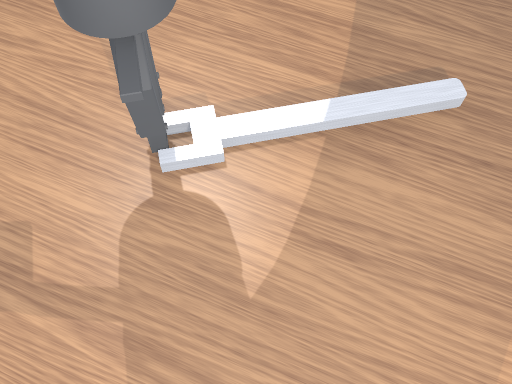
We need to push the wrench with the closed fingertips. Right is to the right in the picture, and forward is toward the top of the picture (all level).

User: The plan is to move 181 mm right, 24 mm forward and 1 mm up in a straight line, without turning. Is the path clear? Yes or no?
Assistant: No
